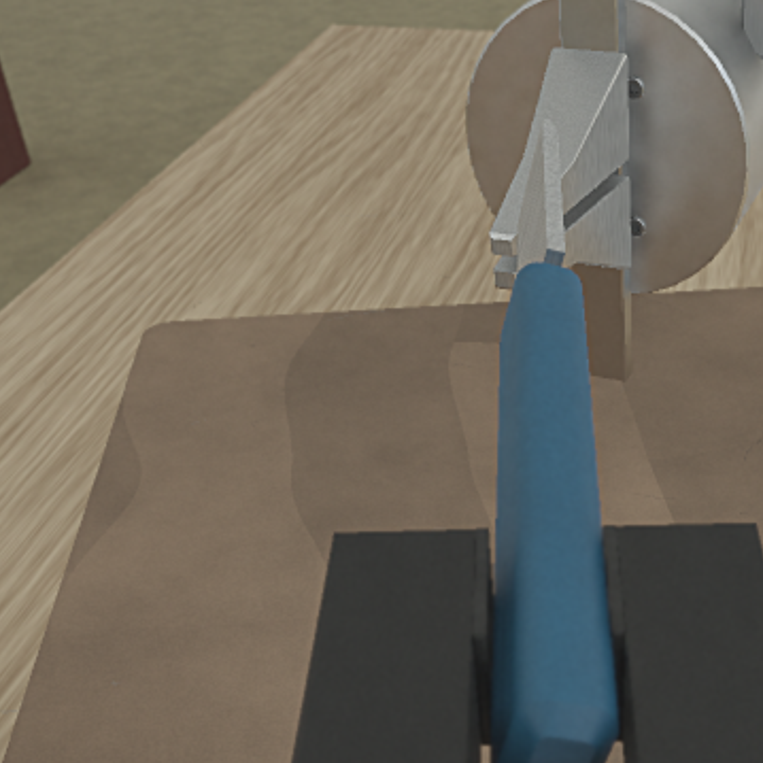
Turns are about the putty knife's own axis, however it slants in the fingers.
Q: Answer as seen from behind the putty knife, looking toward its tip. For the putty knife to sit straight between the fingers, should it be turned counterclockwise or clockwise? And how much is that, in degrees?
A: Counterclockwise, 16°
